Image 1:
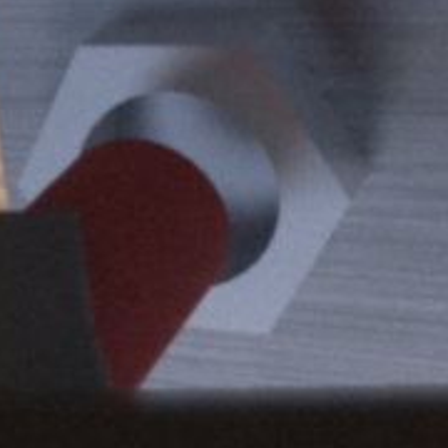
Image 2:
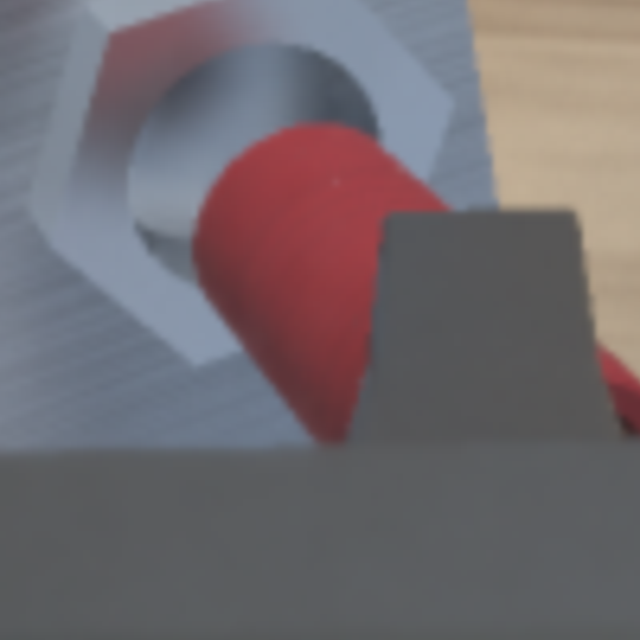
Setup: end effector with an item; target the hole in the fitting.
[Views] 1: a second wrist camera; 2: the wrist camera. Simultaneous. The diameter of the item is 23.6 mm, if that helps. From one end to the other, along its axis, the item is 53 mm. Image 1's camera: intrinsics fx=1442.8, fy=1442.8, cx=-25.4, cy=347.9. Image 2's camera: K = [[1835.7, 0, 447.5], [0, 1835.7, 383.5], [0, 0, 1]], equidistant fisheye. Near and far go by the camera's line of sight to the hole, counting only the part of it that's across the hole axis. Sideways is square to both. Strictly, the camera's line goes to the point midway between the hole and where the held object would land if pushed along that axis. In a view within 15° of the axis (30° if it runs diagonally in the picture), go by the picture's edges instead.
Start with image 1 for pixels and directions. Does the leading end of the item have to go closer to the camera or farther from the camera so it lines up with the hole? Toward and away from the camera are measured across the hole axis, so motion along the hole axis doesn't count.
Farther
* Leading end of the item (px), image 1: (141,225)
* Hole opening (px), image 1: (175,193)
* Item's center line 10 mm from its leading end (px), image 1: (111,259)
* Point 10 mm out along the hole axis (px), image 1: (149,224)
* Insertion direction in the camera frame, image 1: [0.44, -0.48, 0.76]
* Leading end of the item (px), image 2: (303,233)
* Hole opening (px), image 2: (257,171)
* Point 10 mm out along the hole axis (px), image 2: (290,207)
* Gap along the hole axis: 13.4 mm
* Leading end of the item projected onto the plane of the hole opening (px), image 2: (257,183)
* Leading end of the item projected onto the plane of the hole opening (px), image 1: (176,183)
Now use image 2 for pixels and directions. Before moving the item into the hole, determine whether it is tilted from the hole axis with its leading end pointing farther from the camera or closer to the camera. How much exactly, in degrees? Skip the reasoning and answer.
0.3 deg closer
